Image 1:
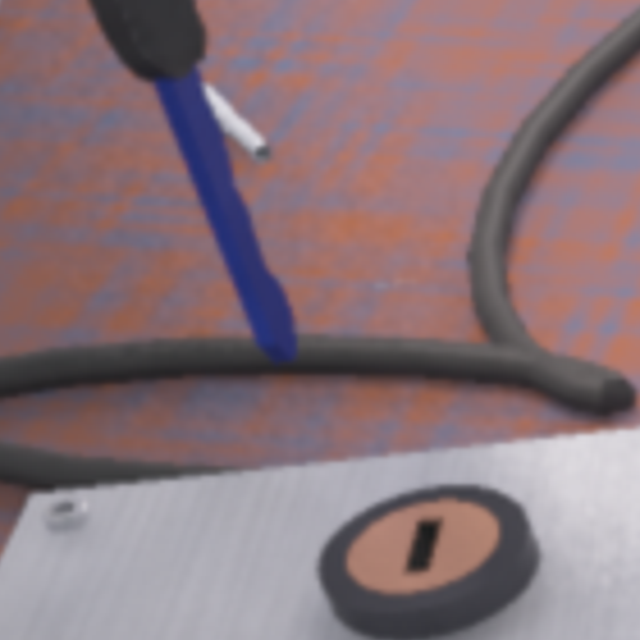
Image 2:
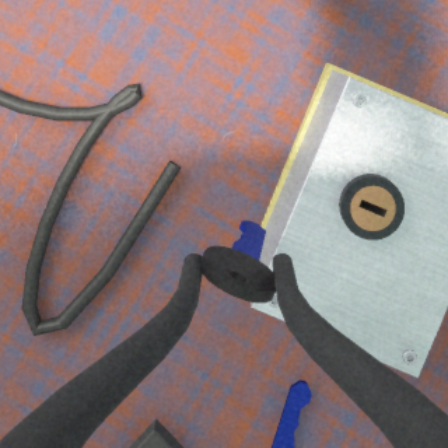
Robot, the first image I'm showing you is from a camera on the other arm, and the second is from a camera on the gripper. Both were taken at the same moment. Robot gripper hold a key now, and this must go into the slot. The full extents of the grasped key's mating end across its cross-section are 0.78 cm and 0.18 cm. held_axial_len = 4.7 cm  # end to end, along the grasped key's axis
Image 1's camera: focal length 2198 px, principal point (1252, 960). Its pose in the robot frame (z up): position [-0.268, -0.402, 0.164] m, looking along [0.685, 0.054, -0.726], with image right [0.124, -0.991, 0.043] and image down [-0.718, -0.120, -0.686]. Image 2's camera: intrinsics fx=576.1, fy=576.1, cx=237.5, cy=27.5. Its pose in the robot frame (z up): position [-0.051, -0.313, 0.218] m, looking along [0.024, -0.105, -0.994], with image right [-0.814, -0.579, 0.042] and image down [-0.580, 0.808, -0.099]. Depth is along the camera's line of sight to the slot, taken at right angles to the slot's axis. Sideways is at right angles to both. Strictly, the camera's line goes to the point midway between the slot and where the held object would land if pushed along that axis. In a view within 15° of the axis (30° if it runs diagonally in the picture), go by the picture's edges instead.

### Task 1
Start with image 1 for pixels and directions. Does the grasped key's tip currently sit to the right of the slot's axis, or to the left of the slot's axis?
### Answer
Left

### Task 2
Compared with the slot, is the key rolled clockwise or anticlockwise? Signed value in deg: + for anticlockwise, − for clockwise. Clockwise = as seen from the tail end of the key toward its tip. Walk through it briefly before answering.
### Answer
Across its tip, its midline runs from (277, 358) to (295, 355)
Matched to the slot, that would run from (277, 357) to (295, 355)
So it's rolled about 1° anticlockwise
Answer: +1

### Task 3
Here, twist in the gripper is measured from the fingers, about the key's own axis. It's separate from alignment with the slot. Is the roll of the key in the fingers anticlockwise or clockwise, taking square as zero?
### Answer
Clockwise

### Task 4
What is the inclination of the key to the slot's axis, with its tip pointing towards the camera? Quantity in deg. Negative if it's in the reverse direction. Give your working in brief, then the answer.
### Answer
If it were straight, the key would be seen about 63° from end-on
It's seen about 70° from end-on
Its tail end leans 70 - 63 = 7° further from the camera, so its tip points nearer to the camera
Answer: +7

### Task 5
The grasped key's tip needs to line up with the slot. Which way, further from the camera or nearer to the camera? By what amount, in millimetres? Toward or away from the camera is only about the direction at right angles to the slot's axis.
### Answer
Nearer, 36.2 mm

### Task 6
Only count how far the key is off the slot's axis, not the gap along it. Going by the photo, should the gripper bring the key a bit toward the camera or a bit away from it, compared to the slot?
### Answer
A bit toward the camera, 36.2 mm.

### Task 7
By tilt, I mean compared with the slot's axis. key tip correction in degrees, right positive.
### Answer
2

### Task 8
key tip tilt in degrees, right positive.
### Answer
-2
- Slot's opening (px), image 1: (423, 546)
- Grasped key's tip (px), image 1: (286, 356)
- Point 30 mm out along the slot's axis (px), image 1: (299, 247)
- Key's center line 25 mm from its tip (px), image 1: (188, 106)
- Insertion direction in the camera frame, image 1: [0.06, 0.68, 0.73]
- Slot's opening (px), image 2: (373, 208)
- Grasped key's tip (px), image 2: (253, 225)
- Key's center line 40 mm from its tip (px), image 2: (237, 277)
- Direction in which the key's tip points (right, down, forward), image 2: [0.12, 0.04, 0.99]
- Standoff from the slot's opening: 2.6 mm
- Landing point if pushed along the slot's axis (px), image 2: (253, 222)
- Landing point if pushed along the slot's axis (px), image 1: (296, 379)
